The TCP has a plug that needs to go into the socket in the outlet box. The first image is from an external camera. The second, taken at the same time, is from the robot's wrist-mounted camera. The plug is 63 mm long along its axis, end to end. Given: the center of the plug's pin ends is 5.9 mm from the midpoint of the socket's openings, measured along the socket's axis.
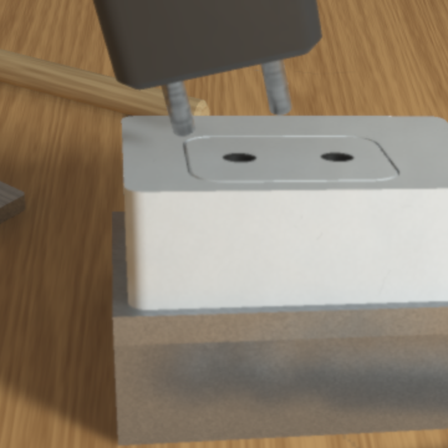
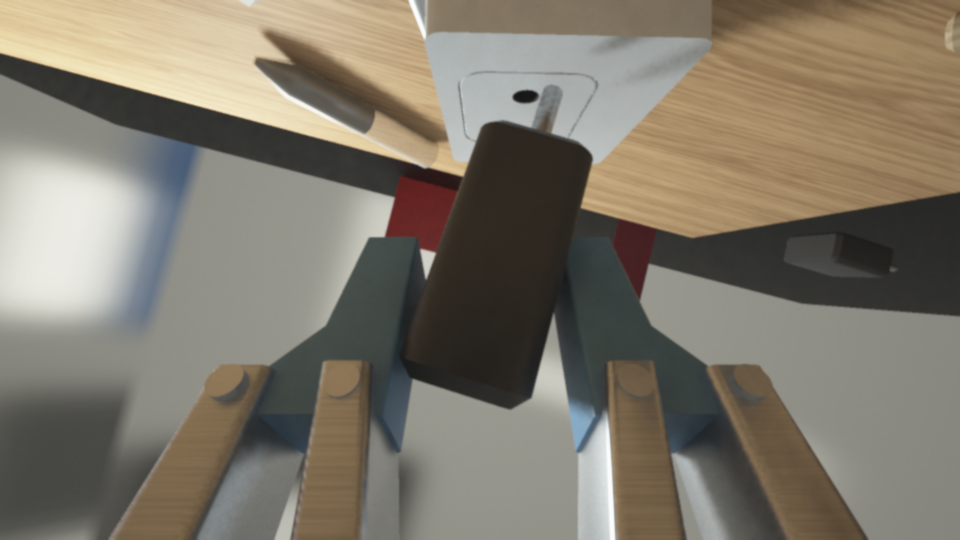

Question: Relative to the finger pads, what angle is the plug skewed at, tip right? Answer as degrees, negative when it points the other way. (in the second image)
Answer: 17
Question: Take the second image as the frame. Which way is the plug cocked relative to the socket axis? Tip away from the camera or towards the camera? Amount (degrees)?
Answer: 15° away
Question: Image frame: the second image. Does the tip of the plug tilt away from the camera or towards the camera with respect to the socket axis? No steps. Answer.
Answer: away
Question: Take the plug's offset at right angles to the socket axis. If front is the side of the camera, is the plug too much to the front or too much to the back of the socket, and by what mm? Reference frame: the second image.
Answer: Too much to the front, 9.6 mm.
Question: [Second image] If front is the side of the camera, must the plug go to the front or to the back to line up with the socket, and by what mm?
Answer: To the back, 9.6 mm.
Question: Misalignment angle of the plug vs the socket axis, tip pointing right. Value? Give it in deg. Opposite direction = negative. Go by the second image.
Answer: 14
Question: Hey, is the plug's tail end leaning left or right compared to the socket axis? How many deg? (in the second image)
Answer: 14° left
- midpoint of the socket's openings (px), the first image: [288, 157]
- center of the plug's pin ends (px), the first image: [233, 121]
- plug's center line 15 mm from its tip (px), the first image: [217, 52]
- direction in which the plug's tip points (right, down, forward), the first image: [0.12, 0.73, 0.67]
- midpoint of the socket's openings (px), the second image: [521, 115]
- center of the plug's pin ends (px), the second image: [545, 120]
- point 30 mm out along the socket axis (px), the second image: [520, 227]
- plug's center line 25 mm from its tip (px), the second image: [516, 213]
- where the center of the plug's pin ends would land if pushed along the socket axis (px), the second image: [545, 95]
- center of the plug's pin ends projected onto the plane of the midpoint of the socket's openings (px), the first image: [233, 151]
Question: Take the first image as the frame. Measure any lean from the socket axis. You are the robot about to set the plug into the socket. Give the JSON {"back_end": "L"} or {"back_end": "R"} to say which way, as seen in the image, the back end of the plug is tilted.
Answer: {"back_end": "L"}
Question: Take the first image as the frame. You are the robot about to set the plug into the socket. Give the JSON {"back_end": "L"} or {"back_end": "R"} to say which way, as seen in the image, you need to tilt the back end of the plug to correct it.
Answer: {"back_end": "R"}
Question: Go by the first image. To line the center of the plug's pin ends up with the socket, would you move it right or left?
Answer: right
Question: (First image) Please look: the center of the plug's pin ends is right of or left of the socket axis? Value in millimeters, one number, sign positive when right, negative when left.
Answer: -10.8
